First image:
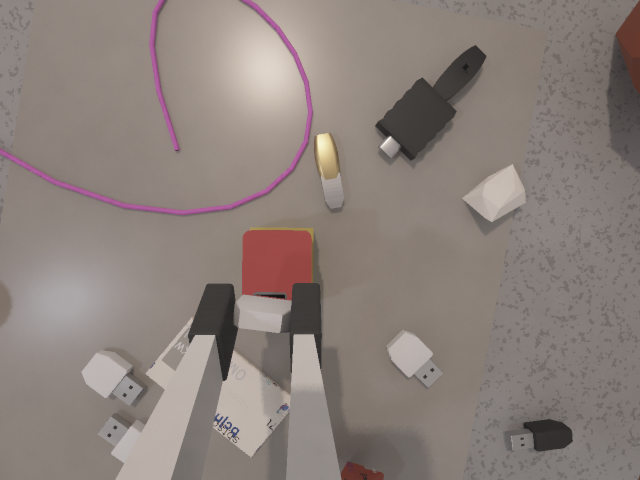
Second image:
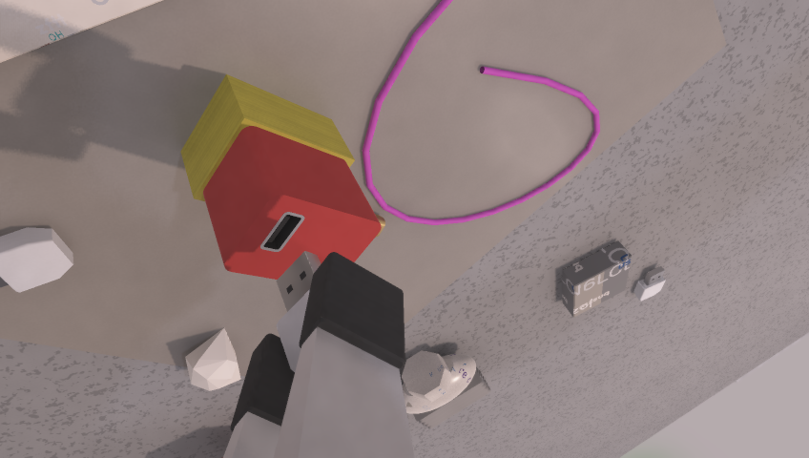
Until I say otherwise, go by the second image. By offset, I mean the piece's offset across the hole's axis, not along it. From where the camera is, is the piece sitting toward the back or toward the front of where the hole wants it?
back
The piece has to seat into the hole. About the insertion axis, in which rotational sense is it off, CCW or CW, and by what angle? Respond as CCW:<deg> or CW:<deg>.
CW:7
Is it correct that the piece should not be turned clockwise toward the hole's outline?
Yes
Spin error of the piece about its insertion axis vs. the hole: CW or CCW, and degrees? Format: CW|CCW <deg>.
CW 7
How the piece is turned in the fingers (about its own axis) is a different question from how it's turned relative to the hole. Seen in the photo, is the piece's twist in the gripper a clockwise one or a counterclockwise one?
It's a clockwise twist.
